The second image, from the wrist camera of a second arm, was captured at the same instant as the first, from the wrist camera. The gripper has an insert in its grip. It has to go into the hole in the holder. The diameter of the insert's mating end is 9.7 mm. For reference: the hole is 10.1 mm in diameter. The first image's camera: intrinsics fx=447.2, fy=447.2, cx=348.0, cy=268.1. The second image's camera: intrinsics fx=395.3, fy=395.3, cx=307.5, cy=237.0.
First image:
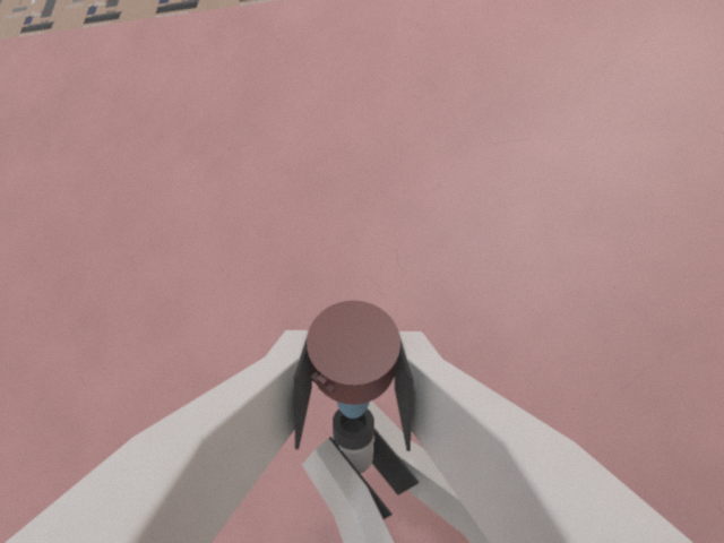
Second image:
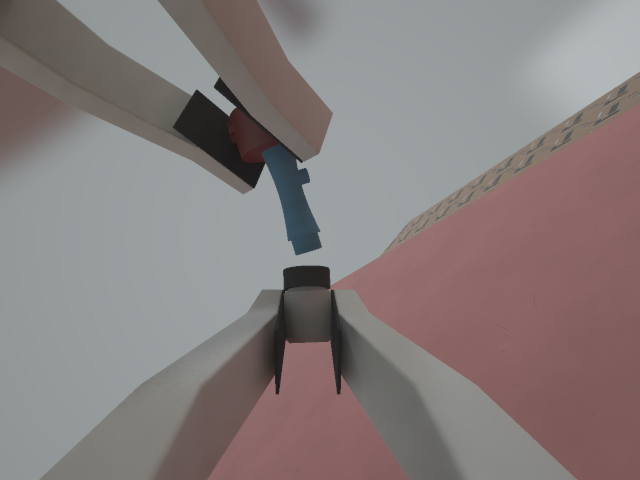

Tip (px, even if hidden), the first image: (353, 405)
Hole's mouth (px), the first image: (353, 420)
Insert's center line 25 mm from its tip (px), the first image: (353, 378)
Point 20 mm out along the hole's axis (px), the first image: (353, 383)
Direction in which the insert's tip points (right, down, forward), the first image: [0.01, 0.59, 0.81]
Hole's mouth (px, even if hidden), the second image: (306, 269)
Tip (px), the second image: (308, 251)
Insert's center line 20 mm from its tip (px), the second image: (292, 196)
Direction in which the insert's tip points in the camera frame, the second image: [0.29, 0.96, -0.02]
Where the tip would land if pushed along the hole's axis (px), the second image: (309, 270)
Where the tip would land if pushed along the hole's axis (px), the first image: (352, 417)

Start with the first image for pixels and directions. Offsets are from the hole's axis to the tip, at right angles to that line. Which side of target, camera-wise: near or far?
Far.

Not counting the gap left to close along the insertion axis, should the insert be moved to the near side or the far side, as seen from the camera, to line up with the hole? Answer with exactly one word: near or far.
near

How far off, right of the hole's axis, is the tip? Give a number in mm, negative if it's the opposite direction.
-0.2

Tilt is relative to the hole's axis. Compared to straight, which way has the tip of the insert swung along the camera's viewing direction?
Away from the camera

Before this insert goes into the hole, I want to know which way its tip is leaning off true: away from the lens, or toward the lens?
Away from the lens

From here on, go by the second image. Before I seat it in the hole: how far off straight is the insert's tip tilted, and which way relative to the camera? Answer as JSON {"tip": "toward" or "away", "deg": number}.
{"tip": "away", "deg": 14}
